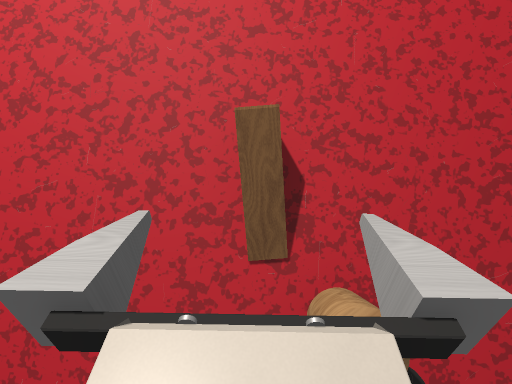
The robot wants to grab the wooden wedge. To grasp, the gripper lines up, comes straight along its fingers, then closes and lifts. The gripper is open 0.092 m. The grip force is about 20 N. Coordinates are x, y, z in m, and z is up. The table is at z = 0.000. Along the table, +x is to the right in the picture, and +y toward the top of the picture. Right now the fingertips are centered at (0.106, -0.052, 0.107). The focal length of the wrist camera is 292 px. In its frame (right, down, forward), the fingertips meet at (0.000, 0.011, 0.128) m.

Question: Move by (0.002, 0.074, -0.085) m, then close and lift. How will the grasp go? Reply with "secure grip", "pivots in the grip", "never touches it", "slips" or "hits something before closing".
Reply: secure grip
